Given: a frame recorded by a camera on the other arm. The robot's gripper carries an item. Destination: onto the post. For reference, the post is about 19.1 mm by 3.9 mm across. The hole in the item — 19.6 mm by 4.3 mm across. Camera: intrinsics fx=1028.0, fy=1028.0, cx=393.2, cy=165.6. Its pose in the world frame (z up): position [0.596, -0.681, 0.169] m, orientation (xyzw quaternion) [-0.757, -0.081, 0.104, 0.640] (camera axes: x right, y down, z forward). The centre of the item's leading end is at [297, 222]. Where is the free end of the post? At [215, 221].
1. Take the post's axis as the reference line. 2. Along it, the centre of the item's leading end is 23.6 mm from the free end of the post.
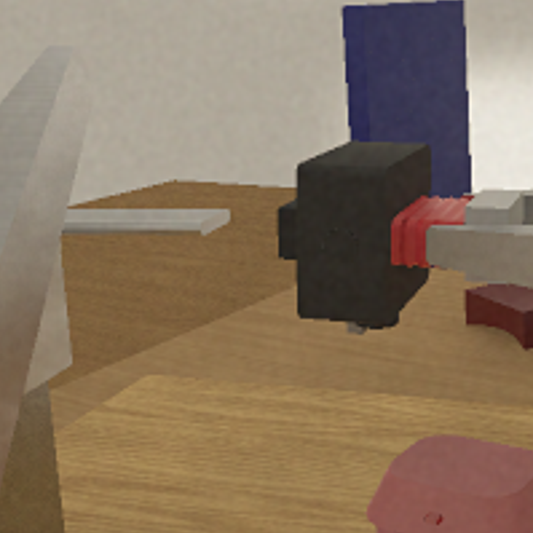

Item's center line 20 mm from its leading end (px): [369, 226]
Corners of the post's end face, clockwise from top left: [200, 222], [229, 207], [230, 221], [201, 236]
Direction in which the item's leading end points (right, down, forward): [-0.96, -0.04, 0.26]
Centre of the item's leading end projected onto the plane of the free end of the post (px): [215, 221]
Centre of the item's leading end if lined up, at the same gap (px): [297, 222]
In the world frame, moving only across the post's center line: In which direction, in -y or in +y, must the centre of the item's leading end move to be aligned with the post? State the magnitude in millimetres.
0 mm
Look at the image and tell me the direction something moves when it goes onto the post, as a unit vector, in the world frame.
[-1.00, 0.00, 0.00]
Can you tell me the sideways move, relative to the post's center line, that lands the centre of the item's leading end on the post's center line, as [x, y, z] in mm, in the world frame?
[0.0, 0.1, 0.0]
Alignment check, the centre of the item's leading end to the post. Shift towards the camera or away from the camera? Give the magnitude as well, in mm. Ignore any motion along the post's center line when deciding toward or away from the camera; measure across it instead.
0 mm
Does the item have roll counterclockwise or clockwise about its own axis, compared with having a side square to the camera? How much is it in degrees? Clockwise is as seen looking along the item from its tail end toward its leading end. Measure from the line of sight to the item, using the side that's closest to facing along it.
13 degrees counterclockwise
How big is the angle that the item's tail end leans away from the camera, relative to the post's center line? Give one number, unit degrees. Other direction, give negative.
0
